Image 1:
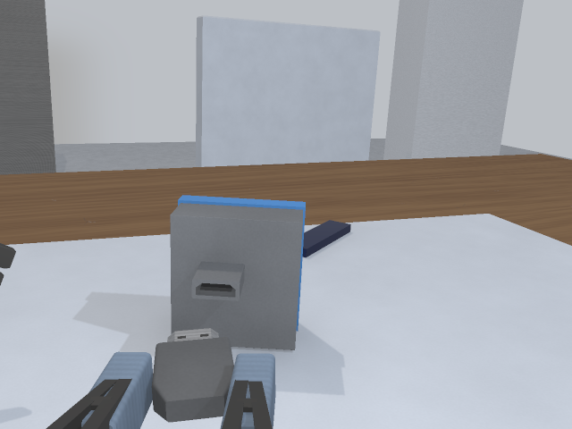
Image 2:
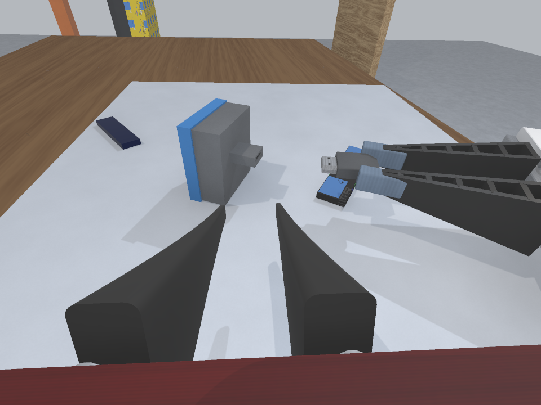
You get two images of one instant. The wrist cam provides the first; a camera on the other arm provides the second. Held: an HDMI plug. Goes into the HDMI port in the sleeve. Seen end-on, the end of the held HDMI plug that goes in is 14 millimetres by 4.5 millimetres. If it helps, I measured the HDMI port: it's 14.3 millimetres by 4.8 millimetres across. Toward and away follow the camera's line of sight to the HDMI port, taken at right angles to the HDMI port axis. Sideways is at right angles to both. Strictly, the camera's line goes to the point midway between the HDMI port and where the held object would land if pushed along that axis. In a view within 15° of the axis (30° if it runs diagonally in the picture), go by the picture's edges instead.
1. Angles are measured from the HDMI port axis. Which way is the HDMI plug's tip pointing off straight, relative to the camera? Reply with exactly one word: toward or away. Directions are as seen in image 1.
away
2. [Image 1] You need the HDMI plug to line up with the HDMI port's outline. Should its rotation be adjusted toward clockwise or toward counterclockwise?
It should be adjusted toward clockwise.
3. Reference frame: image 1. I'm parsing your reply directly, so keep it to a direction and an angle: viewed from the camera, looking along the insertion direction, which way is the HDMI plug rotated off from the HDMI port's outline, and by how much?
counterclockwise 3°
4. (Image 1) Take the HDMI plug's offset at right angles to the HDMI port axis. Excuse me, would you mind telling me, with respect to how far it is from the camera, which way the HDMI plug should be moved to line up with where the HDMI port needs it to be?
Farther from the camera
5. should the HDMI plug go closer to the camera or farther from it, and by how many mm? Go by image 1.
farther from the camera, 4 mm
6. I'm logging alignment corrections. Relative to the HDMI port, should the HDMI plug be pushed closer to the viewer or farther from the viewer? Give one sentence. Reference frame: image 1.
It should be pushed farther from the viewer.
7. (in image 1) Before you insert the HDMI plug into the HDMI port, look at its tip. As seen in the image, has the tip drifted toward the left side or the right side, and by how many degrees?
The left side, 11 degrees
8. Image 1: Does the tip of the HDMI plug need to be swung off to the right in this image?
Yes.
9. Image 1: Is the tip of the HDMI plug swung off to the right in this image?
No.
